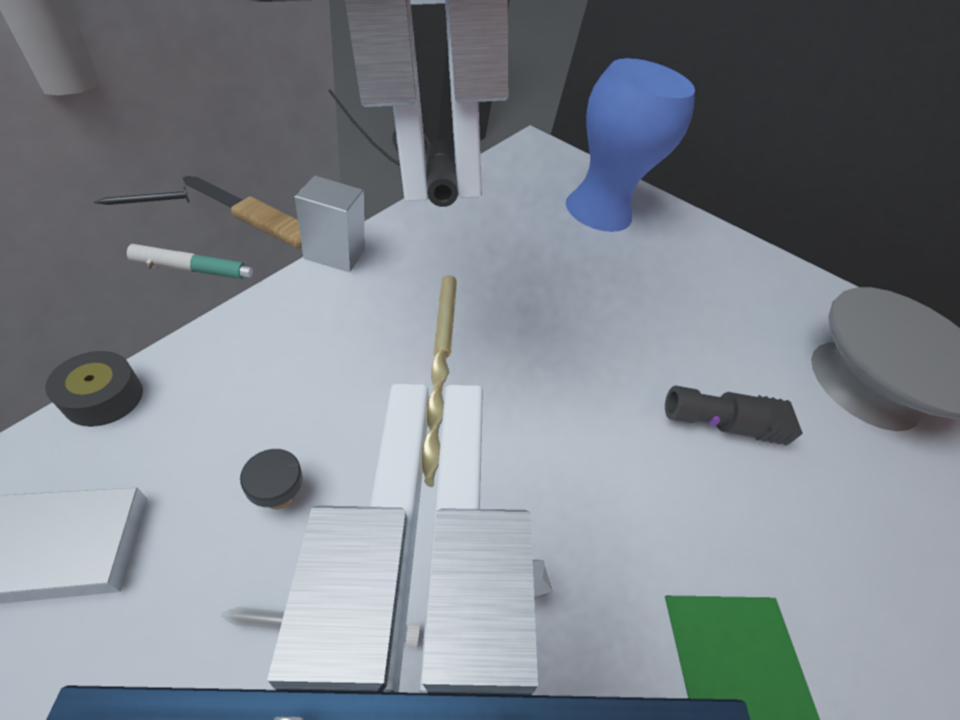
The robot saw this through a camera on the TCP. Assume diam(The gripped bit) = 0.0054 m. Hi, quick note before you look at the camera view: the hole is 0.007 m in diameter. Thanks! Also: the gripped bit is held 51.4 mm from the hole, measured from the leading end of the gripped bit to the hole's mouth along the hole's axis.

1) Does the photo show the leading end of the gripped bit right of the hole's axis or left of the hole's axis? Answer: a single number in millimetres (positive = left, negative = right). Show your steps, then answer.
Leading end at [449, 280], hole at [442, 193]
Gap along the axis ≈ 51.4 mm
Pushed straight in, it lands at [444, 199]
Its miss has a component of 1.5 px right
Scale that way ≈ 2.45 px/mm
Offset = 1.5 / 2.45 = 0.6 mm
So: -0.6
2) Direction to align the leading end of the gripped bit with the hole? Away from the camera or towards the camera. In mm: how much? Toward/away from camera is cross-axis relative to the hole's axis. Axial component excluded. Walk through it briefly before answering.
Leading end at [449, 280], hole at [442, 193]
Gap along the axis ≈ 51.4 mm
Pushed straight in, it lands at [444, 199]
Its miss has a component of 6.7 px away from the camera
Scale that way ≈ 2.23 px/mm
Offset = 6.7 / 2.23 = 3.0 mm
So: Towards, 3.0 mm
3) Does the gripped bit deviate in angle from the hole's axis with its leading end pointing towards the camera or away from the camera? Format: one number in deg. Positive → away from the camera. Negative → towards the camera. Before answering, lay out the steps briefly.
If it were straight, the gripped bit would be seen about 39° from end-on
It's seen about 41° from end-on
Its rear end leans 41 - 39 = 2° away from the camera, so its leading end points towards the camera
So: -2
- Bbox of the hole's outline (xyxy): [434, 185, 451, 201]
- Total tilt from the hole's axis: 6°
